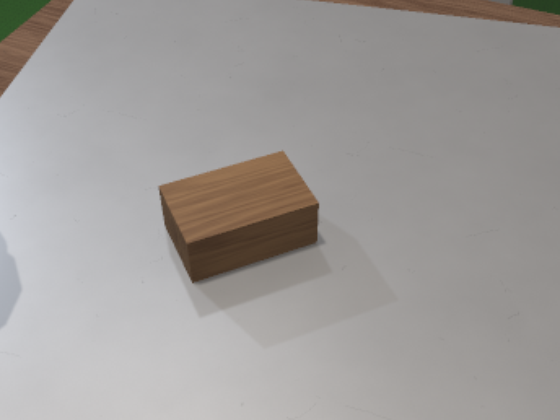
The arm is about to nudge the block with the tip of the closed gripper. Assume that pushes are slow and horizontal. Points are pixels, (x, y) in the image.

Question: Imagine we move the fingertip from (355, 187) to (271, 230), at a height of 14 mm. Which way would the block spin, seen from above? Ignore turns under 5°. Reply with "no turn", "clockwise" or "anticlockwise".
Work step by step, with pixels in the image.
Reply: In the image, it goes mostly left.
The center of mass is at (239, 214).
The push's line passes below the center of mass.
Pushing left, below the center of mass, turns it clockwise.
Answer: clockwise
